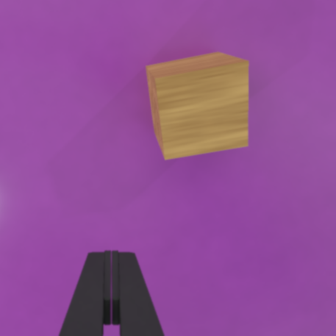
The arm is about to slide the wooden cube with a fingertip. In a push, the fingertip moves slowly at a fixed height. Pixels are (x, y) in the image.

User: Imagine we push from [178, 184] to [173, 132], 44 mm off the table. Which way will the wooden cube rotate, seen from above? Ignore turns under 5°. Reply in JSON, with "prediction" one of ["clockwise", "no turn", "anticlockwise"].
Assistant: {"prediction": "clockwise"}
